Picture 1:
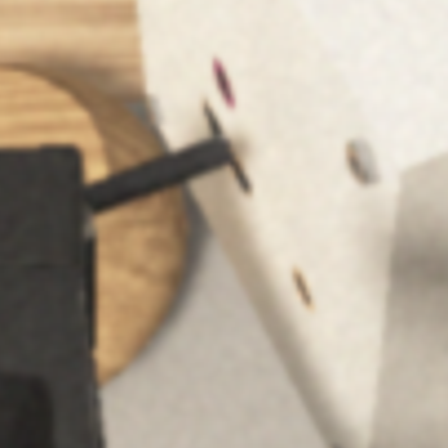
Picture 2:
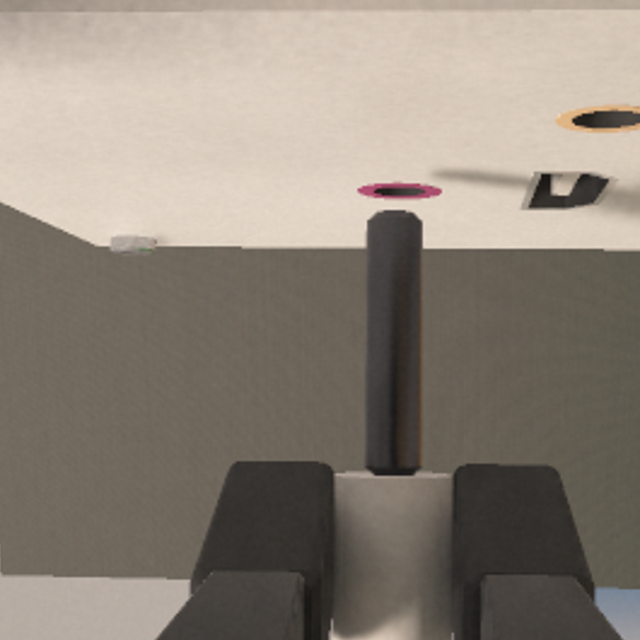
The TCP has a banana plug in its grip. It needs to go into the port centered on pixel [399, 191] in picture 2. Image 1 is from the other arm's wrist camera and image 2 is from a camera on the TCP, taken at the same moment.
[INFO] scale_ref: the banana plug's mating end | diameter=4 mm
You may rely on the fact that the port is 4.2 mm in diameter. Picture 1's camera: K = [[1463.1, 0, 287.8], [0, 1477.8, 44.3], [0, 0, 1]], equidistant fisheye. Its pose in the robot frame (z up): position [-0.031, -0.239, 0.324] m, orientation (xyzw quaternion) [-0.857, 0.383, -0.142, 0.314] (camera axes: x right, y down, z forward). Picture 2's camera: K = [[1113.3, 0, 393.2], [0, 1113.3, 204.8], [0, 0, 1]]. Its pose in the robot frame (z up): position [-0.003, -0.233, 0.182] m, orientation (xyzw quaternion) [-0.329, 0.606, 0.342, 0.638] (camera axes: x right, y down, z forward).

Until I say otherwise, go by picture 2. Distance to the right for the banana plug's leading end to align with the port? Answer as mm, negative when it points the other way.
0
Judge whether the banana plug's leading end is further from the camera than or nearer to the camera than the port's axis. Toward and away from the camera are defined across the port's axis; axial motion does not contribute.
Nearer
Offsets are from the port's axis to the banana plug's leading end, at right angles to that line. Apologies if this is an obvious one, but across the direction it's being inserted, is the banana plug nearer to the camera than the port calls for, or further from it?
nearer
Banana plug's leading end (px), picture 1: [228, 148]
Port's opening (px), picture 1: [223, 83]
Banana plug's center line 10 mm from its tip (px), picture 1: [148, 178]
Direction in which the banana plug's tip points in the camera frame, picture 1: [0.90, -0.33, 0.27]
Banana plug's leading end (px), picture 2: [394, 213]
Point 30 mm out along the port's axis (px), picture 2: [394, 586]
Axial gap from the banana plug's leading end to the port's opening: 3 mm
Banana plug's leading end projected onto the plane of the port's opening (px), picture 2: [395, 167]
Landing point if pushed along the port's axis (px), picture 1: [254, 138]
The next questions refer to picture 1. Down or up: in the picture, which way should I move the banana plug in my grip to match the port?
up
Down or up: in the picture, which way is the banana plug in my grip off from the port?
down
